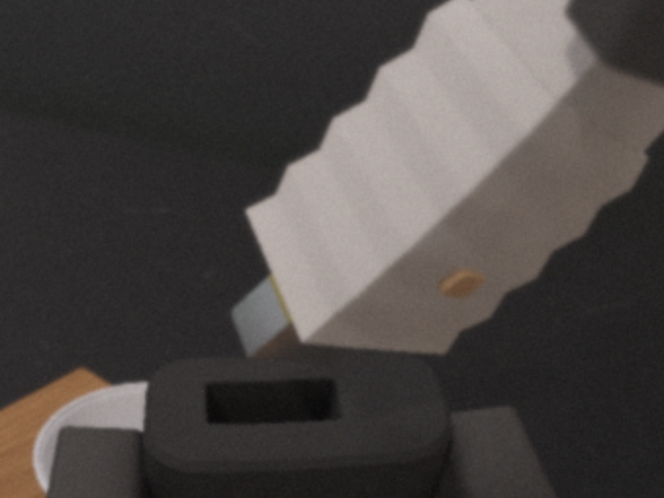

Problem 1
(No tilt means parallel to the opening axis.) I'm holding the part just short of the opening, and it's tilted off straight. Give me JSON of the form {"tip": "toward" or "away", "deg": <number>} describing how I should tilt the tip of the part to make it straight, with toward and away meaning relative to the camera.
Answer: {"tip": "toward", "deg": 2}
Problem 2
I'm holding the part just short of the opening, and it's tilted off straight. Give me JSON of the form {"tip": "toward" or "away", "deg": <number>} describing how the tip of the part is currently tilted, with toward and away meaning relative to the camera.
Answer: {"tip": "away", "deg": 2}
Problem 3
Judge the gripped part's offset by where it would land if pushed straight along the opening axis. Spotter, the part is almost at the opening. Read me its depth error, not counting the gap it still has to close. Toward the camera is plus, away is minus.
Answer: +3.4 mm
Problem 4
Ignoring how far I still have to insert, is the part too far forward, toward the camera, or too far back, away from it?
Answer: It's too far forward.
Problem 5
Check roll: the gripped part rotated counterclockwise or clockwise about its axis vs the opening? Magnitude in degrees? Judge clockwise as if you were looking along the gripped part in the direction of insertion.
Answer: Counterclockwise, 22°
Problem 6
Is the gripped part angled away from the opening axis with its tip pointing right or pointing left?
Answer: Left
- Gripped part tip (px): [287, 341]
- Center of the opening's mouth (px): [272, 400]
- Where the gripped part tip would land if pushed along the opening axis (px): [280, 421]
